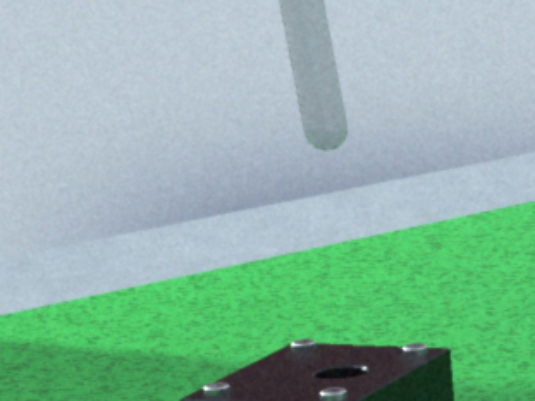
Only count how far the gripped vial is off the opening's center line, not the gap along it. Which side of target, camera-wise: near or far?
Far.
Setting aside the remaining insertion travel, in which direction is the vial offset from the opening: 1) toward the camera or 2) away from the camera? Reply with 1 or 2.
2
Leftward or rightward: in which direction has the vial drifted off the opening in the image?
Rightward
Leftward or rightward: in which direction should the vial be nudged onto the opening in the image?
Leftward
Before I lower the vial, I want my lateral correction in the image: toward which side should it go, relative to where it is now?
The left.
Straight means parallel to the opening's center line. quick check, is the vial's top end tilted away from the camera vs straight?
yes
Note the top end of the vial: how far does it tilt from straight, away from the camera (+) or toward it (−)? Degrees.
12°
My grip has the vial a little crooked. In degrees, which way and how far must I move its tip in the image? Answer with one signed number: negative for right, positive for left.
5°
